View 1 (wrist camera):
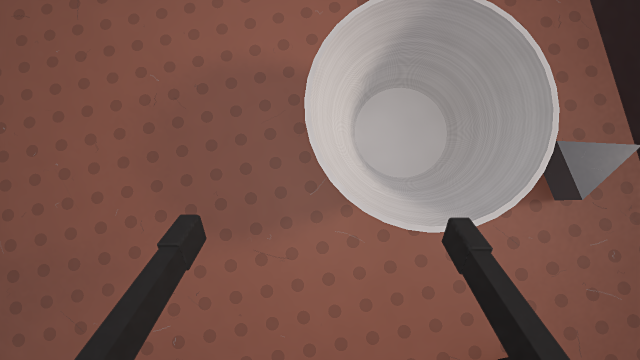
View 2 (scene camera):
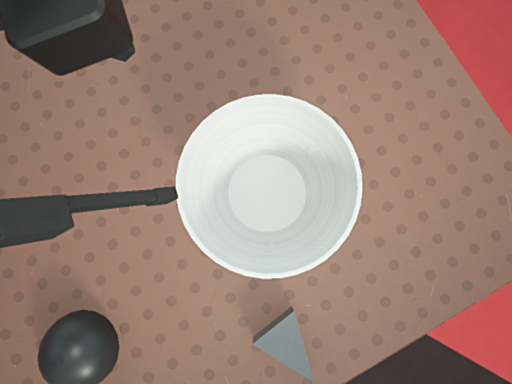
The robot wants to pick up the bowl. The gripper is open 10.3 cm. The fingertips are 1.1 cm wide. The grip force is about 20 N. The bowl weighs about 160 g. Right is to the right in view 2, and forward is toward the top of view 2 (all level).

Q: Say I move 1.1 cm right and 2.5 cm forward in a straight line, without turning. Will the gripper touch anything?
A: No
